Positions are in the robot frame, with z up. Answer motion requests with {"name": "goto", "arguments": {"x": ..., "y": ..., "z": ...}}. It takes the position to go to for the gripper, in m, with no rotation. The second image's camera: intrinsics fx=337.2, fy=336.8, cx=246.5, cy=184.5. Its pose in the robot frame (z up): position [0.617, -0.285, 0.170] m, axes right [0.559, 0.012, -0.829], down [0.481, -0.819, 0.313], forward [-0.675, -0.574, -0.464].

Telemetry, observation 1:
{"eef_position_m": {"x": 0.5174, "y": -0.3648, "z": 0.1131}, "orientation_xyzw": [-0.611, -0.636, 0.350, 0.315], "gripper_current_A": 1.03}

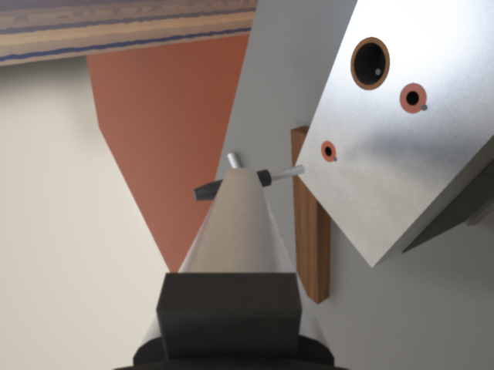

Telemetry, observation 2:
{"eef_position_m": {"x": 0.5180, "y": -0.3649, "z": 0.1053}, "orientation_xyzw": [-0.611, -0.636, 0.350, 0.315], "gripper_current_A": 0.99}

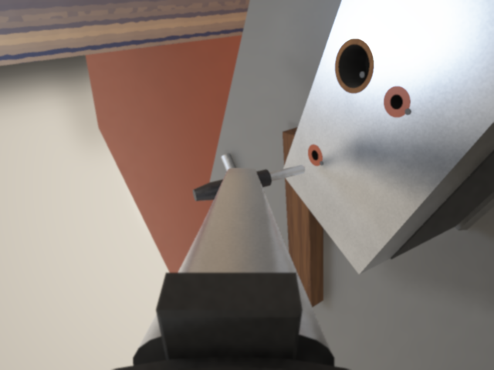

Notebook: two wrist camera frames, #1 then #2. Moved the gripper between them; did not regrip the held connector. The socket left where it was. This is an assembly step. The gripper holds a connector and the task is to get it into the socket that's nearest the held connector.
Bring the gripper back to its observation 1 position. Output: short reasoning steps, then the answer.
Now at {"x": 0.5180, "y": -0.3649, "z": 0.1053}
Move by {"x": -0.0006, "y": 0.0001, "z": 0.0078}
x: 0.5180 - 0.0006 = 0.5174
y: -0.3649 + 0.0001 = -0.3648
z: 0.1053 + 0.0078 = 0.1131
Answer: {"name": "goto", "arguments": {"x": 0.5174, "y": -0.3648, "z": 0.1131}}

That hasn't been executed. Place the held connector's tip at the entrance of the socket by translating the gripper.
{"name": "goto", "arguments": {"x": 0.5182, "y": -0.3597, "z": 0.0994}}
